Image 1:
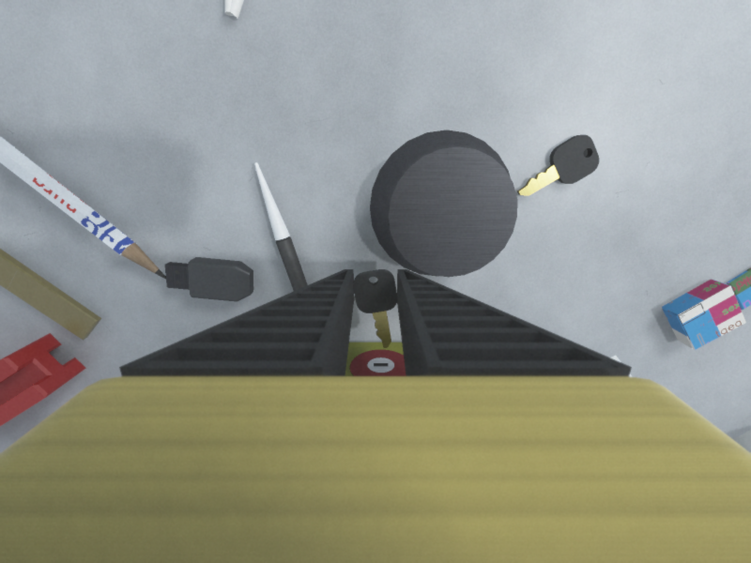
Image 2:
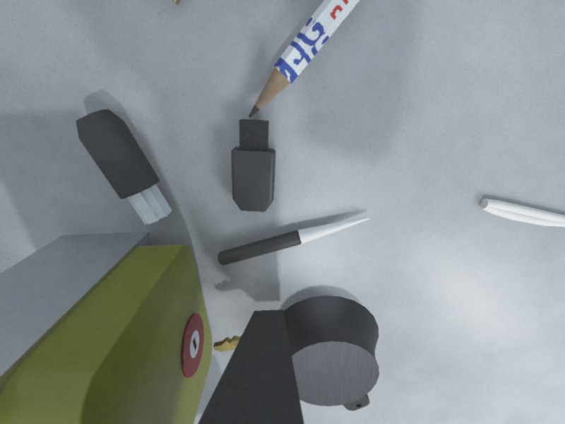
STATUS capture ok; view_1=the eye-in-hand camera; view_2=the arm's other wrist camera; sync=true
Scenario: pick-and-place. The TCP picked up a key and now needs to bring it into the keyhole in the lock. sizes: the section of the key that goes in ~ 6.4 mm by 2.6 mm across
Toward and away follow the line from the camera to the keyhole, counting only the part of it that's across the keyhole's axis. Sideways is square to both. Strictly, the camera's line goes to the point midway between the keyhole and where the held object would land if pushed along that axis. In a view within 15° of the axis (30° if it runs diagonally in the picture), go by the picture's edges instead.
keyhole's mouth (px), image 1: (380, 364)
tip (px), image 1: (385, 346)
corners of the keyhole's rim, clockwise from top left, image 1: (373, 363), (388, 363), (388, 366), (373, 366)
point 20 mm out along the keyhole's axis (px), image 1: (381, 326)
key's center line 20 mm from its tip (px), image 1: (378, 306)
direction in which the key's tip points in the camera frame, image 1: [0.17, 0.94, 0.31]
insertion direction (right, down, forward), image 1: [0.00, 0.94, 0.33]
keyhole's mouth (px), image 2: (194, 343)
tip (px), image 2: (214, 346)
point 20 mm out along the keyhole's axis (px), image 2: (234, 342)
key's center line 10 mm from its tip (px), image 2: (233, 342)
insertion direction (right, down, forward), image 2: [-1.00, 0.04, 0.03]
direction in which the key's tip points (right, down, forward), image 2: [-0.98, 0.21, 0.08]
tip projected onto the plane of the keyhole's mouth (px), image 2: (195, 346)
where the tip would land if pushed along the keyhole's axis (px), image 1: (385, 364)

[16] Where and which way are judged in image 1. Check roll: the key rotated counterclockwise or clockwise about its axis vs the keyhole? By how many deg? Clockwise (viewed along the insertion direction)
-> 0°

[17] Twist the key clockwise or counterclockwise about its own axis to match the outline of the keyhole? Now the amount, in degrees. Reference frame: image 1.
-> 0°

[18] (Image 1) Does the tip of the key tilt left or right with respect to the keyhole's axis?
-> right

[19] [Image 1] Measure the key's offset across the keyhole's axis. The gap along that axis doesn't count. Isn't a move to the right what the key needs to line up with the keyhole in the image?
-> No

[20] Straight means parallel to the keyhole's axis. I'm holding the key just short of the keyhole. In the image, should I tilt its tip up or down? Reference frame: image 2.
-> Up
